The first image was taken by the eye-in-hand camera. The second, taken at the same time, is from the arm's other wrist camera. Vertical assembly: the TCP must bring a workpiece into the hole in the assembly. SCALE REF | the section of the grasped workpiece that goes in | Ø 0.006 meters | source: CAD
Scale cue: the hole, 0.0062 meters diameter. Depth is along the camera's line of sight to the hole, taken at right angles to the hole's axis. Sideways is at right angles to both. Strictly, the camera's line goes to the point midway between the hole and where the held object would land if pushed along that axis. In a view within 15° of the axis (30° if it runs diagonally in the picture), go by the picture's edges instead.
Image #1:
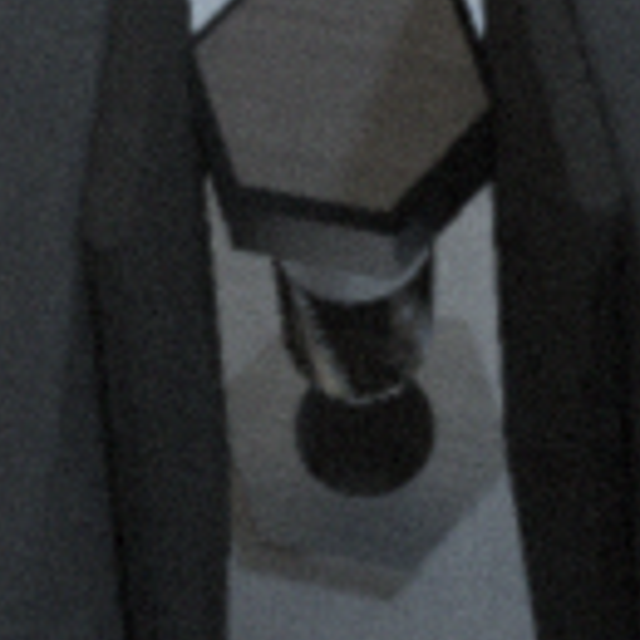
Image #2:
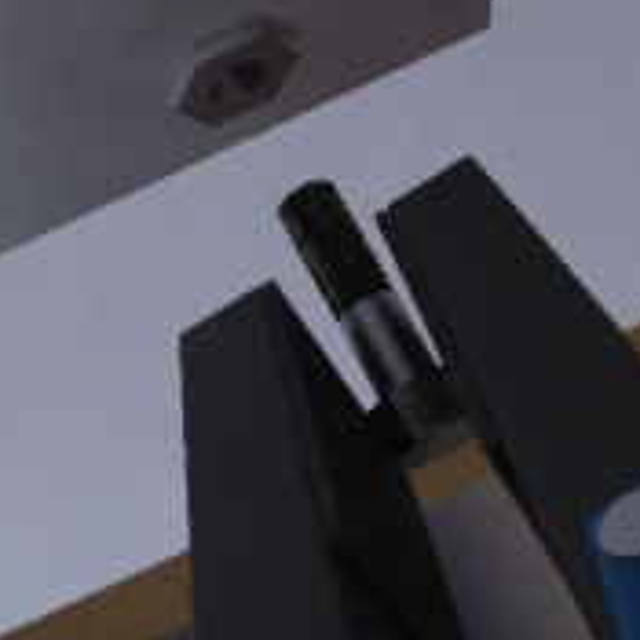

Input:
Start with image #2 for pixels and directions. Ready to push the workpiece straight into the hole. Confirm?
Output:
Yes. It's lined up and straight, so push it straight in.
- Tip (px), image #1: (358, 331)
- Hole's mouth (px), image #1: (364, 428)
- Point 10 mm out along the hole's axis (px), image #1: (359, 360)
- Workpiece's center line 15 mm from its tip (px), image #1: (349, 197)
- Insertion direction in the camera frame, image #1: [0.09, 0.32, 0.94]
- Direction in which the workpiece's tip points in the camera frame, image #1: [0.09, 0.33, 0.94]
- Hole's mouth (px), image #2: (237, 82)
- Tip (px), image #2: (304, 198)
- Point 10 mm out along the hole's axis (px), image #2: (285, 164)
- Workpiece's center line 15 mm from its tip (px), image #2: (383, 337)
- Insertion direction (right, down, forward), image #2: [-0.38, -0.81, 0.45]
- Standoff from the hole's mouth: 14 mm
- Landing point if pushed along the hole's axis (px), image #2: (237, 82)
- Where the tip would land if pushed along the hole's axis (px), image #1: (365, 429)
